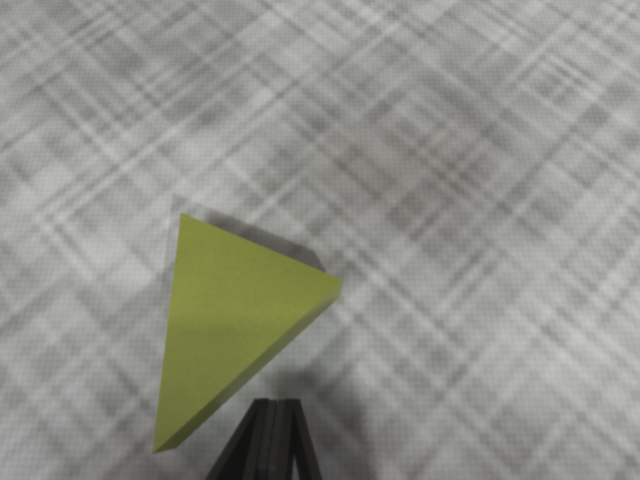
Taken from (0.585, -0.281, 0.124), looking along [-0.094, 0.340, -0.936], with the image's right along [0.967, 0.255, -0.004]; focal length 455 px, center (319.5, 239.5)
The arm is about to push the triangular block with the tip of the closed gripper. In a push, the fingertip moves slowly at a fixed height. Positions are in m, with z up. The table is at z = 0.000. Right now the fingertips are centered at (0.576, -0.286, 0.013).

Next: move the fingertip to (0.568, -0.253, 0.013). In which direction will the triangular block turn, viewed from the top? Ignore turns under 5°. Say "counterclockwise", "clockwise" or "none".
counterclockwise

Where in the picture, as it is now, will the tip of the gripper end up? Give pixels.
(286, 277)

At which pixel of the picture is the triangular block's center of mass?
(233, 314)

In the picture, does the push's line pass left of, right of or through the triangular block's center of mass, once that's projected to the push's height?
Right of it
